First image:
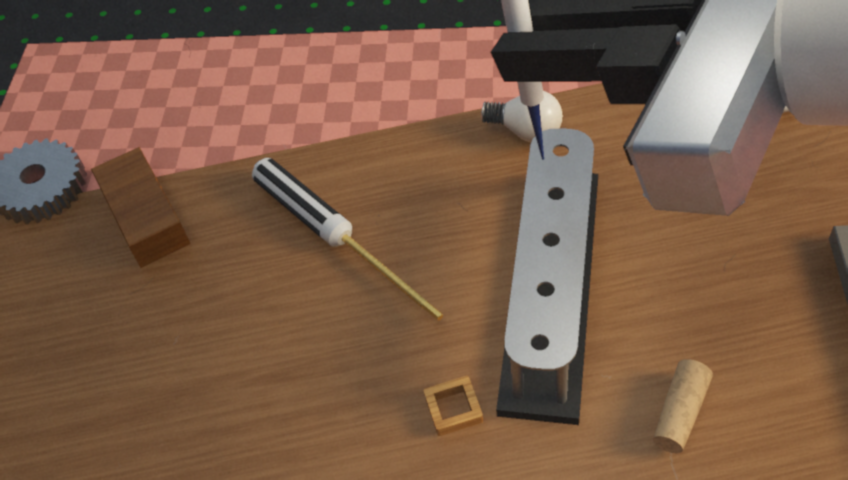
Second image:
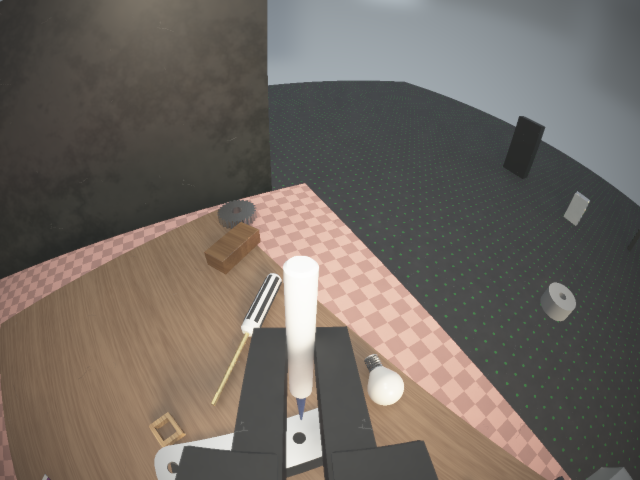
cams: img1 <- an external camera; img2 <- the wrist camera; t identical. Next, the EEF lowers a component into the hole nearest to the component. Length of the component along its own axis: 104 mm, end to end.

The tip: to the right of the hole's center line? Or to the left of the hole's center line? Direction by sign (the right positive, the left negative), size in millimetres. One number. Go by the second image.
1.2
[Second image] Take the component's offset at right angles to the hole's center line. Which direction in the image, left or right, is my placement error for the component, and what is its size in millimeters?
Right, 1.2 mm
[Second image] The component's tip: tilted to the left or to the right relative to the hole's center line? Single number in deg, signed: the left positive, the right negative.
0
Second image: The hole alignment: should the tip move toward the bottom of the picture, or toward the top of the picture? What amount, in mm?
down, 7.3 mm
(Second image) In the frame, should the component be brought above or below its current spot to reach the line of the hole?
Below
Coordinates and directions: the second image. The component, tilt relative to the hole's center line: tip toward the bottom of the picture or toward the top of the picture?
down
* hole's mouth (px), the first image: (556, 193)
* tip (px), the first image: (543, 159)
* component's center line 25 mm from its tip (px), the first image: (535, 117)
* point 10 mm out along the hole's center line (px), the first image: (556, 179)
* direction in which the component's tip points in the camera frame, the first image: [0.22, 0.65, 0.73]
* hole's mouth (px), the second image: (299, 437)
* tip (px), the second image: (301, 419)
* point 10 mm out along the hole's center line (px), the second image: (298, 434)
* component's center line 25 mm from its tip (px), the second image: (301, 399)
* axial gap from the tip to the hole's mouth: 18.7 mm
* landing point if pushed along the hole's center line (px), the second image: (301, 426)
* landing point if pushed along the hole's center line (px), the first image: (542, 186)
